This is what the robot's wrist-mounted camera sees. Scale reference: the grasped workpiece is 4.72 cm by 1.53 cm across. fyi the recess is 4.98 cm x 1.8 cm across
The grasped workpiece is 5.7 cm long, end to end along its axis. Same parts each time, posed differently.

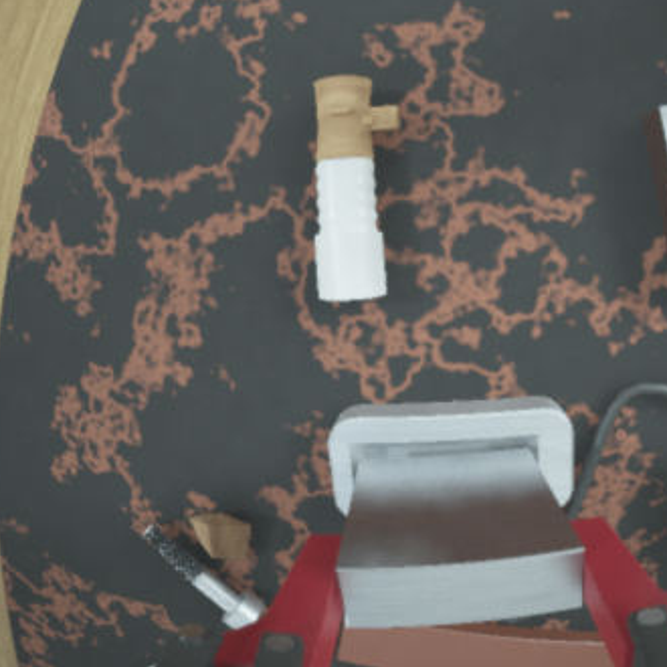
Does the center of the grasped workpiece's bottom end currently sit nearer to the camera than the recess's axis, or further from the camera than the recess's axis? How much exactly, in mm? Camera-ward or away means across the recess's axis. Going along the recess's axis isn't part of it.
0 mm

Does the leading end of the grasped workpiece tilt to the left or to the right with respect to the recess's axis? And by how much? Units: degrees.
2° left

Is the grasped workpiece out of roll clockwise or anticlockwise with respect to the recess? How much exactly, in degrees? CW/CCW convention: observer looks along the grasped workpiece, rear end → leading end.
0°
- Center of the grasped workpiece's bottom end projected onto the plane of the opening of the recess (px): (446, 475)
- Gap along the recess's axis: 2 mm

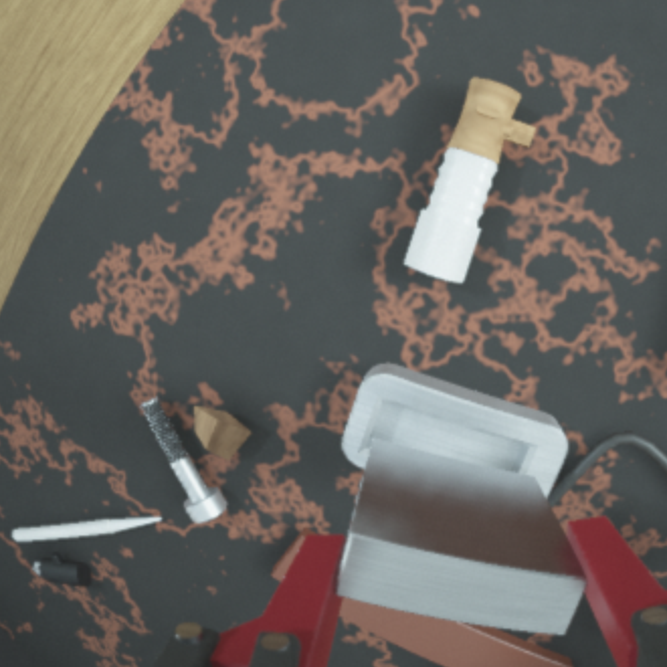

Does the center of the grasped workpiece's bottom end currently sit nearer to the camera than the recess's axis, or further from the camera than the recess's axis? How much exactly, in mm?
0 mm

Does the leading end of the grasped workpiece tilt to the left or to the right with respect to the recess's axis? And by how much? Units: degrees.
3° left

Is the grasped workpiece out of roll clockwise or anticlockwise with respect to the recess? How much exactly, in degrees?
3° anticlockwise
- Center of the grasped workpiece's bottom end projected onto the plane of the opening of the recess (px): (447, 451)
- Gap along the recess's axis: 22 mm

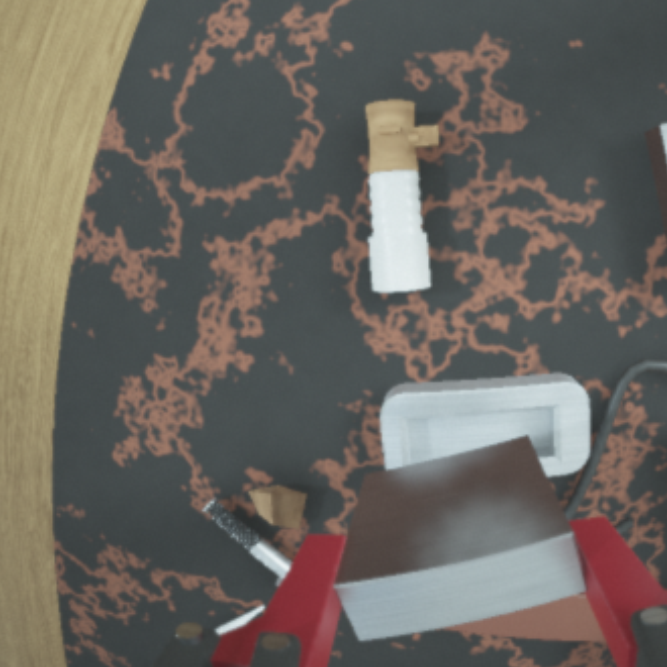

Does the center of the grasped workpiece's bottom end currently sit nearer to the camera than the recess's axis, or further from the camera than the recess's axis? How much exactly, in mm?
1 mm nearer

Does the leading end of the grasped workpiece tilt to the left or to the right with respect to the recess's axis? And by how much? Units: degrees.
0°

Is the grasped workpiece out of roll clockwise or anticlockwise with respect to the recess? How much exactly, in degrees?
12° anticlockwise
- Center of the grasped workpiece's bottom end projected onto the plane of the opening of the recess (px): (450, 442)
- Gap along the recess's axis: 30 mm

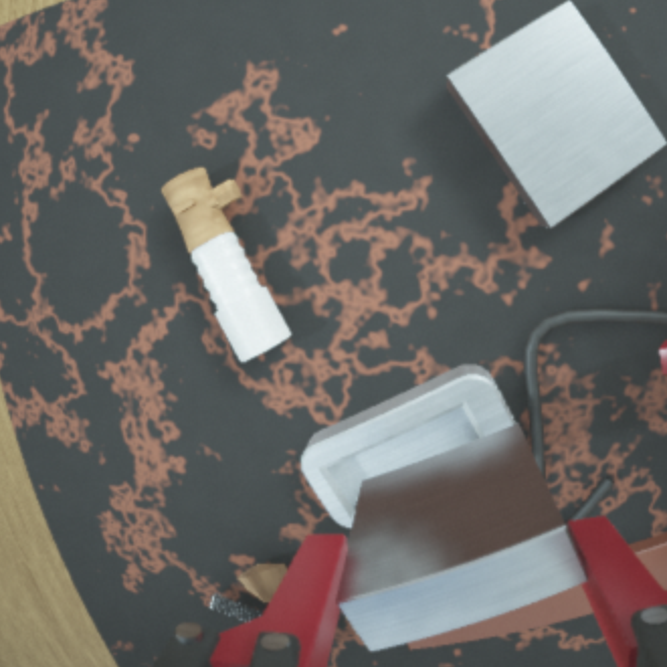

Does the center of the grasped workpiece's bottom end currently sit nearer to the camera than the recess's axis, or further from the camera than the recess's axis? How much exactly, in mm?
7 mm nearer

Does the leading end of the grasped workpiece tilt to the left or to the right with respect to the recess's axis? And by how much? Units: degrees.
0°

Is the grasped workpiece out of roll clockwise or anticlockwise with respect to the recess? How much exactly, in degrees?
5° clockwise
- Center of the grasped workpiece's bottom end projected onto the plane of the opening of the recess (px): (446, 445)
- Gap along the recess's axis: 22 mm

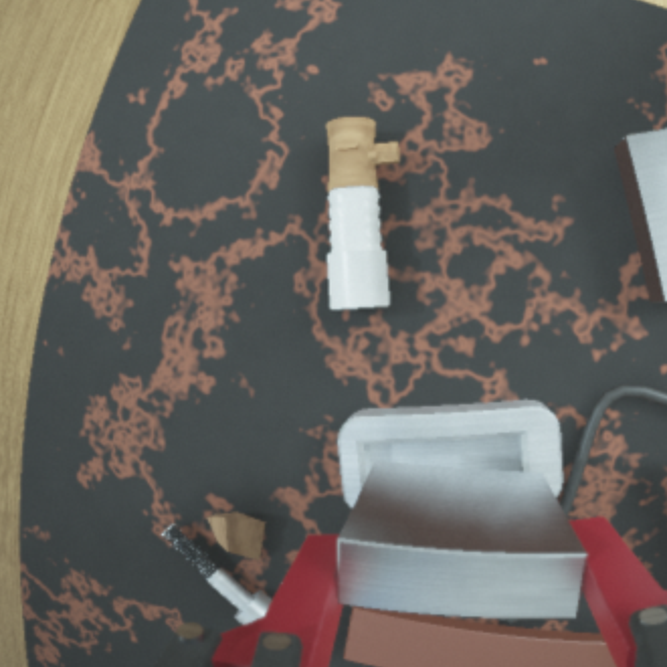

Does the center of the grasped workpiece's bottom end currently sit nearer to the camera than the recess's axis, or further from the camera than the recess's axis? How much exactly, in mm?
2 mm further

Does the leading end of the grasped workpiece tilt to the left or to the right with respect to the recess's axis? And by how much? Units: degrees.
0°

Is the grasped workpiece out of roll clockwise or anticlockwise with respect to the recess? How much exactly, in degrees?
9° clockwise
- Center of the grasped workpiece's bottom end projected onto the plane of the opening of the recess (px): (456, 474)
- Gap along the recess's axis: 17 mm

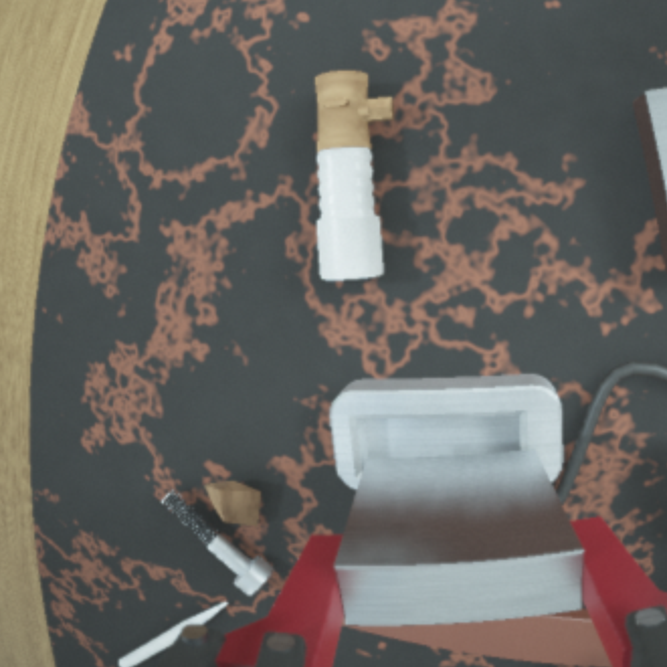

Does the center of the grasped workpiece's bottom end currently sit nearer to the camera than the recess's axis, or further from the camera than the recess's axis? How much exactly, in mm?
4 mm further

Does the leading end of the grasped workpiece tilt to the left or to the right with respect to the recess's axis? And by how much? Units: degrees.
4° left

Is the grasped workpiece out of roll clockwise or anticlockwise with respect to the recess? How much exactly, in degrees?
0°
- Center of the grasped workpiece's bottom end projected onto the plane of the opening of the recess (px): (454, 461)
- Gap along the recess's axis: 13 mm

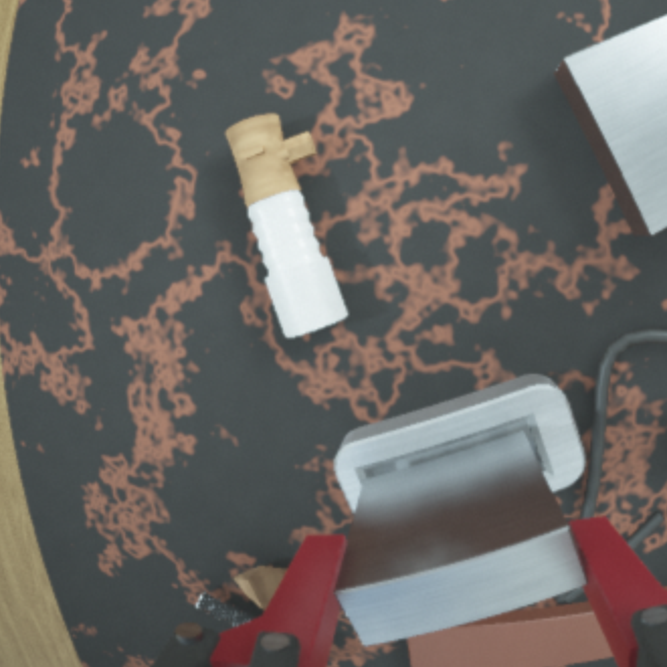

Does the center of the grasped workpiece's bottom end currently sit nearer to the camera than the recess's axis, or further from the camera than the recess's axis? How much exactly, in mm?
0 mm

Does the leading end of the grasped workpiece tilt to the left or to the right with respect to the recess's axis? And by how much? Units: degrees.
0°

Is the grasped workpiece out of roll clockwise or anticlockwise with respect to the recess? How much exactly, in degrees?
0°
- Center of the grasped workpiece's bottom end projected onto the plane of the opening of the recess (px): (451, 476)
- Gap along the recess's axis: 2 mm

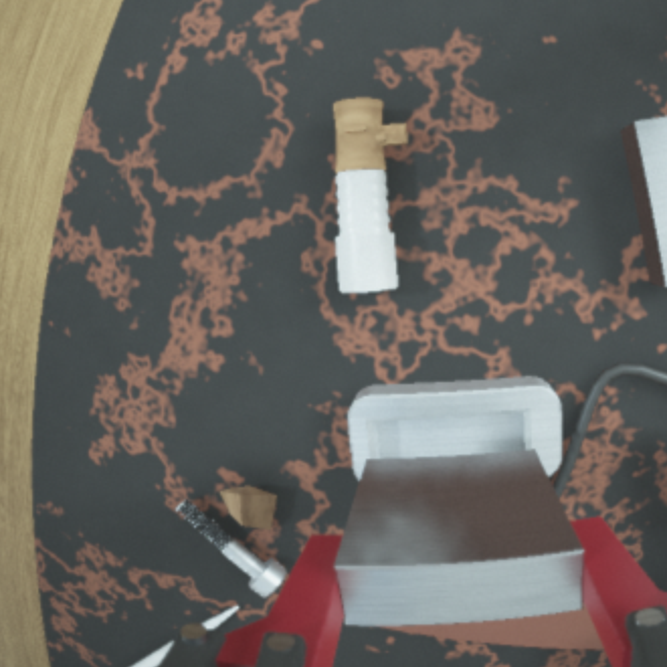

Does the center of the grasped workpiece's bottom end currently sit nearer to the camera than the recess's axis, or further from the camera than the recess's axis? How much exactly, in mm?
0 mm

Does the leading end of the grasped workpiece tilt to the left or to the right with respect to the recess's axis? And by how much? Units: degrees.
0°

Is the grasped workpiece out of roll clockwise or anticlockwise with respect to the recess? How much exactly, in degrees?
0°
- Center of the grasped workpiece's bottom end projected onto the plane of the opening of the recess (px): (450, 445)
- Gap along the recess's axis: 27 mm
